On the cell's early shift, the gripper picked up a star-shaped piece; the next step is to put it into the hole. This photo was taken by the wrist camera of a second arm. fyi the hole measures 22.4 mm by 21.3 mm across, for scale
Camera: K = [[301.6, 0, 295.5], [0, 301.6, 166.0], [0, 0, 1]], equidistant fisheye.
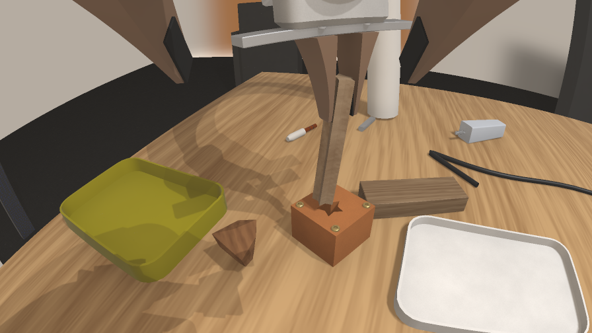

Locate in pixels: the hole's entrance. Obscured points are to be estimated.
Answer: (330, 207)
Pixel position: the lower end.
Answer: (323, 199)
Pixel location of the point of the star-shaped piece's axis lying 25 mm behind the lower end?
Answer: (327, 174)
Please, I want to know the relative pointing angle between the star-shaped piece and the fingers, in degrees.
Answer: 9
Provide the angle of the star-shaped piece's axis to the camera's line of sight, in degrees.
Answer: 52
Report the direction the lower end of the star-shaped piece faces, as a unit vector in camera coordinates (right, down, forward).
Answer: [-0.08, 0.84, 0.54]
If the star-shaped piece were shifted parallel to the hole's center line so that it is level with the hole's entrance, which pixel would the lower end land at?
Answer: (323, 206)
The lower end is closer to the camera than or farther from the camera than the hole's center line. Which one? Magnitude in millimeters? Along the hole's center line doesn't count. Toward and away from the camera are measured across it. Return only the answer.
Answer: 0.7 mm farther
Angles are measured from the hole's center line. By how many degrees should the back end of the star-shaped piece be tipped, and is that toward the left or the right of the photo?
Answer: 6°, toward the left.
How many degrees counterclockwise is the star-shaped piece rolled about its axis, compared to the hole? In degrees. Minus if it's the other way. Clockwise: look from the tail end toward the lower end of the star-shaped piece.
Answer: -13
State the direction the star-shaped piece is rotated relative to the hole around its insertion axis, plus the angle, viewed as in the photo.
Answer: clockwise, 13°
